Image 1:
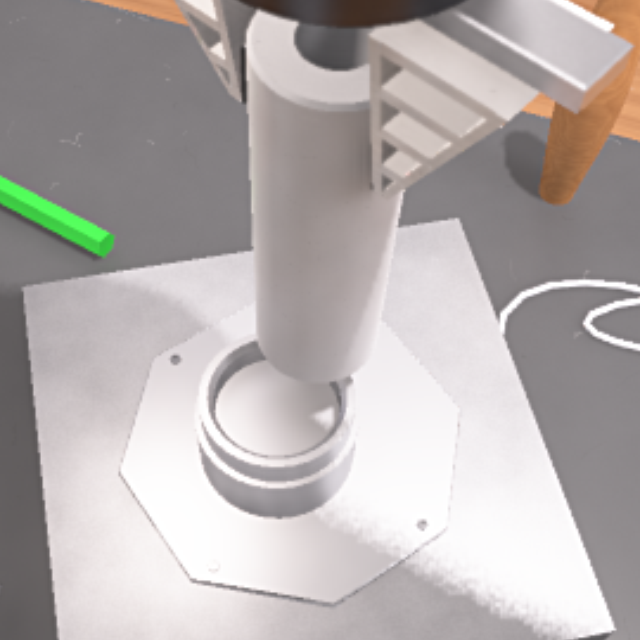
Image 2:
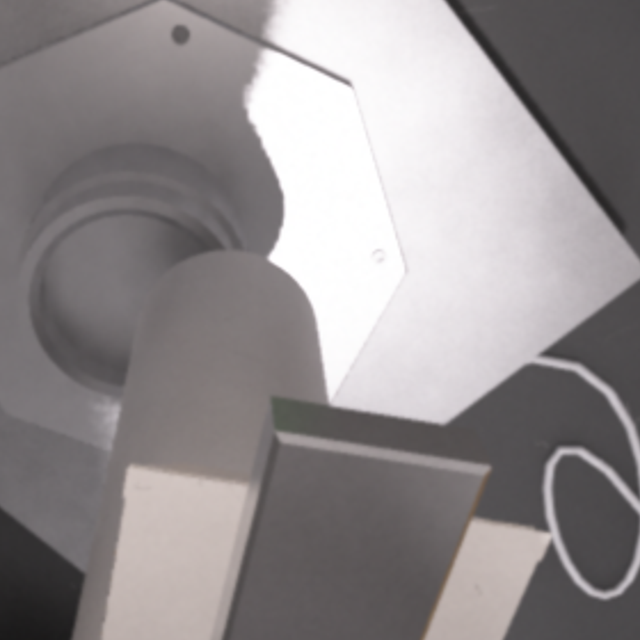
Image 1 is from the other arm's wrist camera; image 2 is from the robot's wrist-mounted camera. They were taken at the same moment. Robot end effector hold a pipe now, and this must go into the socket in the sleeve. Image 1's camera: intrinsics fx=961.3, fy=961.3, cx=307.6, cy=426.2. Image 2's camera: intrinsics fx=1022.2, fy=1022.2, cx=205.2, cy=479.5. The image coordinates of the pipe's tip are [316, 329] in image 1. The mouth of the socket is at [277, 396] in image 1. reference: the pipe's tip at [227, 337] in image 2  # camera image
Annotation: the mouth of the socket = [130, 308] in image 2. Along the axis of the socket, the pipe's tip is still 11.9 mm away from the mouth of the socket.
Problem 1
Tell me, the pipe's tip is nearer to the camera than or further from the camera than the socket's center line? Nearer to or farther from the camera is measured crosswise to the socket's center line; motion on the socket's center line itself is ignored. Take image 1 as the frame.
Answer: further

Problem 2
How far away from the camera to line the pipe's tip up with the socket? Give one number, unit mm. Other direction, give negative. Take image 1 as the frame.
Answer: -17.9

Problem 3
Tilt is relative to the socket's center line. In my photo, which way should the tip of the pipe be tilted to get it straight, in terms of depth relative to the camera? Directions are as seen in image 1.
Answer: Toward the camera

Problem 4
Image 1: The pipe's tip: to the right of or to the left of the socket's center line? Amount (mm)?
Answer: right, 11.9 mm

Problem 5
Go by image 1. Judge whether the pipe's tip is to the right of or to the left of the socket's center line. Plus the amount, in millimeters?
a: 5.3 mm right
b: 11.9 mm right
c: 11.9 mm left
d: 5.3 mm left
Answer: b

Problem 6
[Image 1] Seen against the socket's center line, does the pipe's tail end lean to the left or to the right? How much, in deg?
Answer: 0°

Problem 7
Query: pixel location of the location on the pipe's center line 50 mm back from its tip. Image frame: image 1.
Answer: [323, 231]

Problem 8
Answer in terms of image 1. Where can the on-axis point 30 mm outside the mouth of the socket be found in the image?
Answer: [277, 344]

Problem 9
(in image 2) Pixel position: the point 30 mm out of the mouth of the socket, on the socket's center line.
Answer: [121, 368]

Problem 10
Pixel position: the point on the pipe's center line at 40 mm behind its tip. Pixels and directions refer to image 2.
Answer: [224, 432]

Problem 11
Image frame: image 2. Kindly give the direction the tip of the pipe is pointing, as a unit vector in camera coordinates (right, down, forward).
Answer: [0.03, -0.55, 0.84]

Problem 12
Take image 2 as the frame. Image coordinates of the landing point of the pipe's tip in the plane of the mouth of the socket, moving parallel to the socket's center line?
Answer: [226, 315]

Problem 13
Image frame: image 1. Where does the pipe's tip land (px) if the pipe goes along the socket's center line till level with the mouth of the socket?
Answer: [315, 350]

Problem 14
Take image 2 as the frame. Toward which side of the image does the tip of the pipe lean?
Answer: Right
